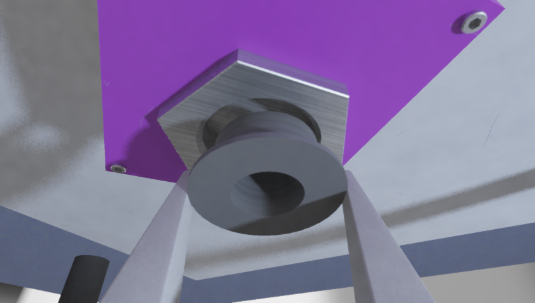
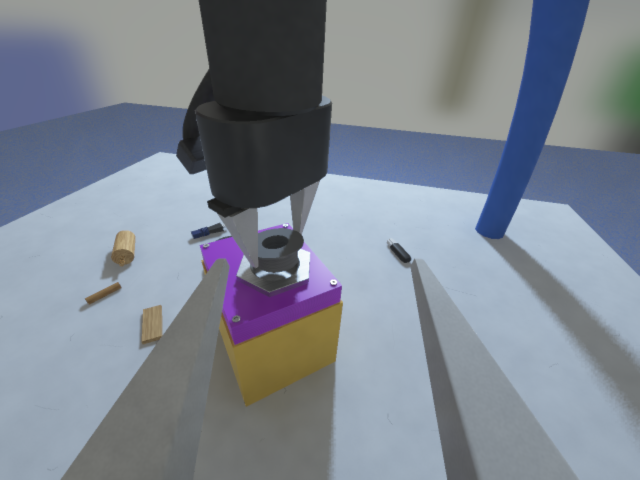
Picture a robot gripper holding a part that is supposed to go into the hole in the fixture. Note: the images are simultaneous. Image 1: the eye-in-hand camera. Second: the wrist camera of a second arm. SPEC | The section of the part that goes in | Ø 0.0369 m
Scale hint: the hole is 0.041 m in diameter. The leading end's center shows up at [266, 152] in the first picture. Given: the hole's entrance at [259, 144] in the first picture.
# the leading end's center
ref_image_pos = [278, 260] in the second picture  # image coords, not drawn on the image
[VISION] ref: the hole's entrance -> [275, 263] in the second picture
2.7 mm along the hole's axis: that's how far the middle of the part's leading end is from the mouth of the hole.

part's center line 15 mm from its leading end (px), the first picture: [267, 184]
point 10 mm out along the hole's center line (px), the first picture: [259, 167]
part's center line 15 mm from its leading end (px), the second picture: [275, 246]
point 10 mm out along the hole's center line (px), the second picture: [274, 254]
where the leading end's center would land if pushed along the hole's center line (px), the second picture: [278, 262]
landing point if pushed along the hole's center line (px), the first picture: [266, 146]
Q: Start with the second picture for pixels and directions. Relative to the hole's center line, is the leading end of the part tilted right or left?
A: right
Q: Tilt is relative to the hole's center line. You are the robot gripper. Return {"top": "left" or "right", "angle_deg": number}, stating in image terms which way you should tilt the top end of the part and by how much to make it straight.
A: {"top": "right", "angle_deg": 4.6}
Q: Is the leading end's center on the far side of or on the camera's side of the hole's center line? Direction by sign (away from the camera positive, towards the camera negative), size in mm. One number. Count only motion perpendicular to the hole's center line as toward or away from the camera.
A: 0.9
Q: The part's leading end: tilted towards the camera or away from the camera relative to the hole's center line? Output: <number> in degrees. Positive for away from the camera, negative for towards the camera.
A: -5.3
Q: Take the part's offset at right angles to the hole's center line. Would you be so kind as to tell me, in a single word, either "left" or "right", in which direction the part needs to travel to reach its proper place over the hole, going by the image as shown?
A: left
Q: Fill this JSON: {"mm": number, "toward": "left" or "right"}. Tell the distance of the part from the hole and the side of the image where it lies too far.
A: {"mm": 2.6, "toward": "right"}
